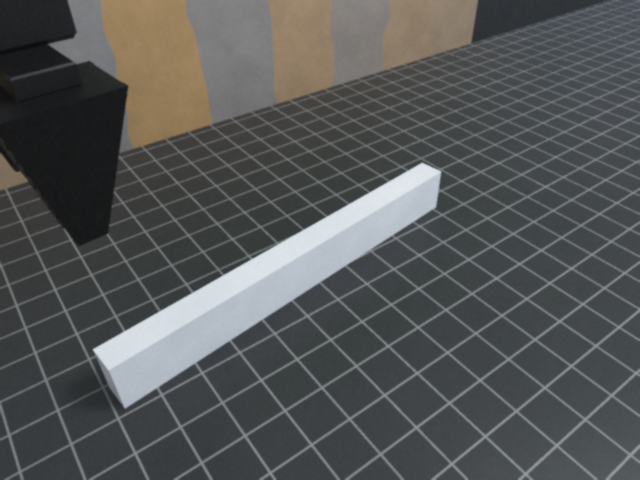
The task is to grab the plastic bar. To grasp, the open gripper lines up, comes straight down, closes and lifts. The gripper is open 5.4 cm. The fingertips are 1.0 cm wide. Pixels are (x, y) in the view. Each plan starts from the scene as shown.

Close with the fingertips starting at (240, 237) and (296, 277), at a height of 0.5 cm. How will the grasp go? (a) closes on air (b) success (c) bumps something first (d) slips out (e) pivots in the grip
c

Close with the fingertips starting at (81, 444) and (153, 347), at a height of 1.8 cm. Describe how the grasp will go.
A finger hits the plastic bar on the way in.

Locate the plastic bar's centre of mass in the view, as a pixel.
(301, 263)

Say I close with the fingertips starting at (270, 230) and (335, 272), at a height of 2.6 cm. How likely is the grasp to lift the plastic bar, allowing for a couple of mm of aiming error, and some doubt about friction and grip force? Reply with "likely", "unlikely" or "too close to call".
too close to call
